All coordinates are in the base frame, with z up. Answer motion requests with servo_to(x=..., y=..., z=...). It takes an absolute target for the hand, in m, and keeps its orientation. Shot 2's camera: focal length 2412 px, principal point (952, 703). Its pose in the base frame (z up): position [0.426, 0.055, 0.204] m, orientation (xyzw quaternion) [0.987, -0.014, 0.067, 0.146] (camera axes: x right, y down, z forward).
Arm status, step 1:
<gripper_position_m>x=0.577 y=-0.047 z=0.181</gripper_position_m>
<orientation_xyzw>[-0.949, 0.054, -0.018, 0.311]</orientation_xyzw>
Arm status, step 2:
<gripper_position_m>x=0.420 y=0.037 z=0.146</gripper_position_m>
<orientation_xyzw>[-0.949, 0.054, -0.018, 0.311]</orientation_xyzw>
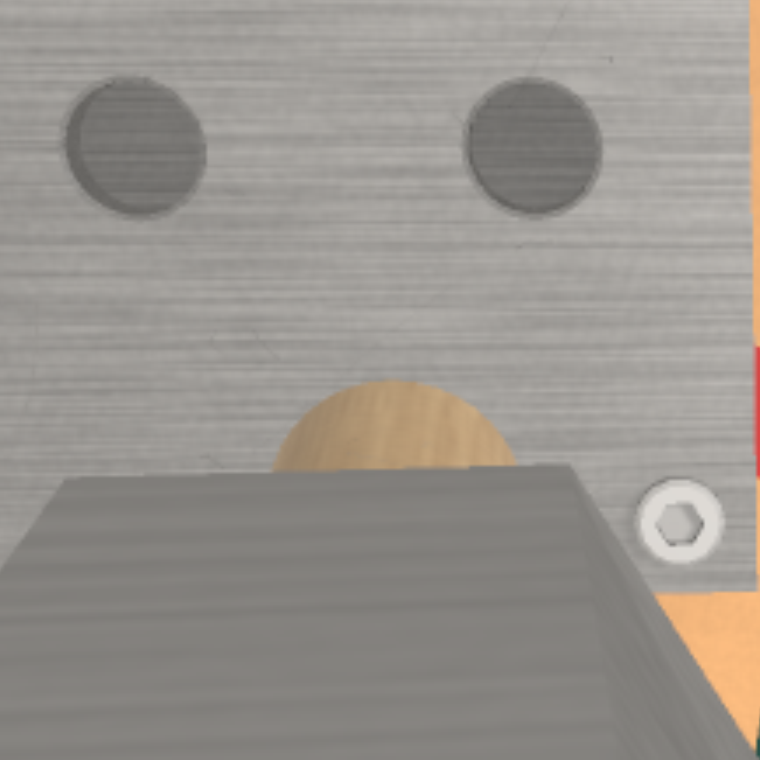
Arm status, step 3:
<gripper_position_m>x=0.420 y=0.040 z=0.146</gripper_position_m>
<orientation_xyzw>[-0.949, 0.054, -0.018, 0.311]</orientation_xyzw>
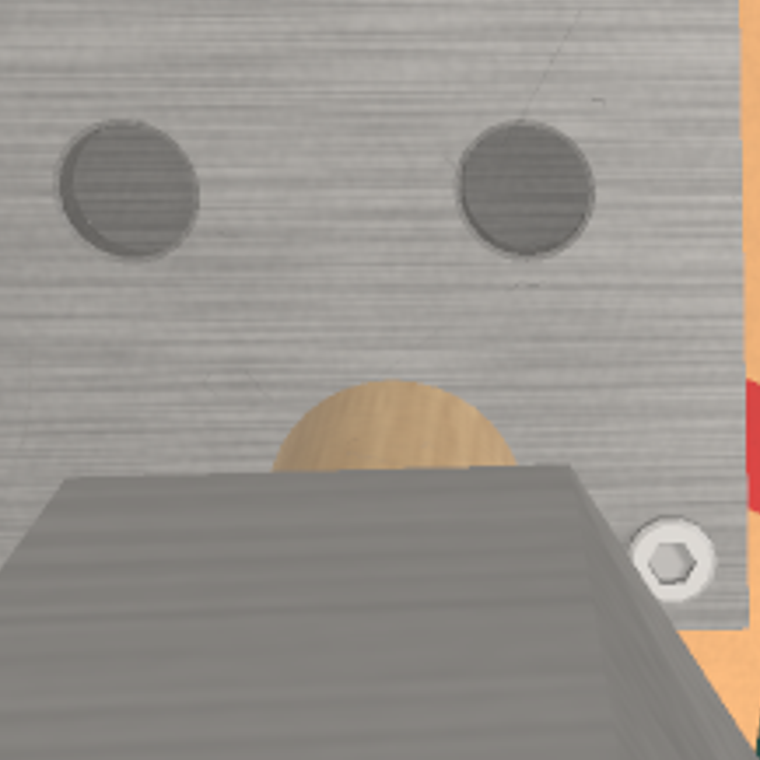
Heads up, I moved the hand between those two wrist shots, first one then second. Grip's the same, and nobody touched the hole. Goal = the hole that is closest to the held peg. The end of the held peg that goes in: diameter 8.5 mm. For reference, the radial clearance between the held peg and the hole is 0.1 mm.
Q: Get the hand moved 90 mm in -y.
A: servo_to(x=0.420, y=-0.050, z=0.146)

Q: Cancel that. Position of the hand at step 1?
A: x=0.577 y=-0.047 z=0.181
